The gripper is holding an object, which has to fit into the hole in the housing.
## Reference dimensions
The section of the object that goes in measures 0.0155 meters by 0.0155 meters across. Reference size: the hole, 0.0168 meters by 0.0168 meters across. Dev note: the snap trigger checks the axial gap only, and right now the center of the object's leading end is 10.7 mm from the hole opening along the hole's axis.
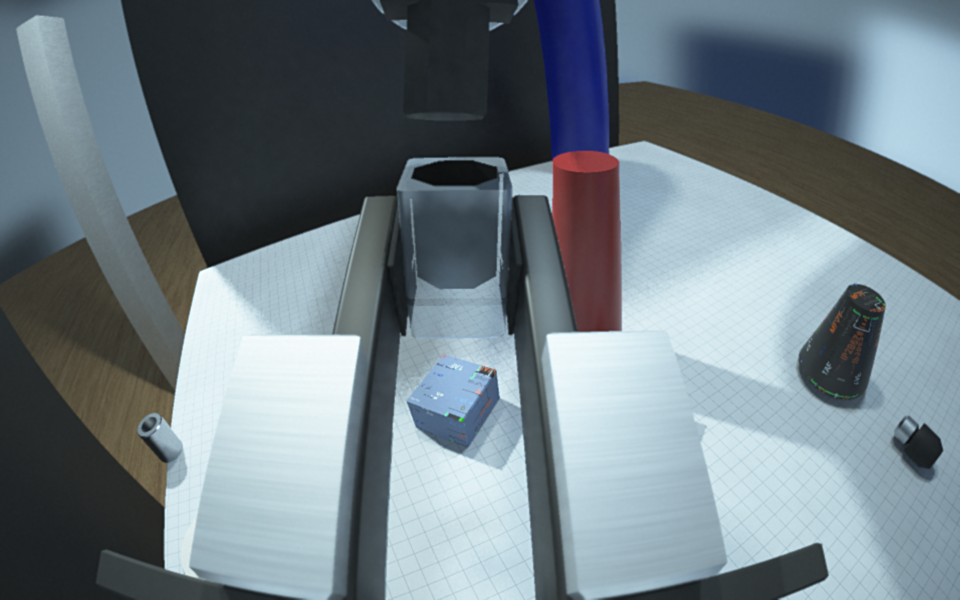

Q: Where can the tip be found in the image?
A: (444, 116)

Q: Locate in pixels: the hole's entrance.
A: (455, 172)

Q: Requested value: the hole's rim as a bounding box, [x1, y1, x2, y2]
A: [411, 160, 499, 186]

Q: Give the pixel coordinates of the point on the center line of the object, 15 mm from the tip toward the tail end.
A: (447, 43)

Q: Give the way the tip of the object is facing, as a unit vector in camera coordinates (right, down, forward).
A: [-0.03, 0.95, 0.30]

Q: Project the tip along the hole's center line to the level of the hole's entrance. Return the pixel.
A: (445, 168)

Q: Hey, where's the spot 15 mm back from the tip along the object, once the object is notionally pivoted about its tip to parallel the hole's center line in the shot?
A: (443, 40)

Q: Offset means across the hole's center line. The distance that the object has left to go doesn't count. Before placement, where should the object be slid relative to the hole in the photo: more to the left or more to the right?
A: It should be slid more to the right.

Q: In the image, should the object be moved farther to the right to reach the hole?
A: Yes

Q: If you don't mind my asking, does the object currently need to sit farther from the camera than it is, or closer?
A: closer

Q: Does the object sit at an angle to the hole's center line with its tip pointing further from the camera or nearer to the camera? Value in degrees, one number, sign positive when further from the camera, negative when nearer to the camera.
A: -16.7

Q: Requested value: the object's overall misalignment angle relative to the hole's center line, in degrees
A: 16.9

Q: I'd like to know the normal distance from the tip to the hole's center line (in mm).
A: 2.9
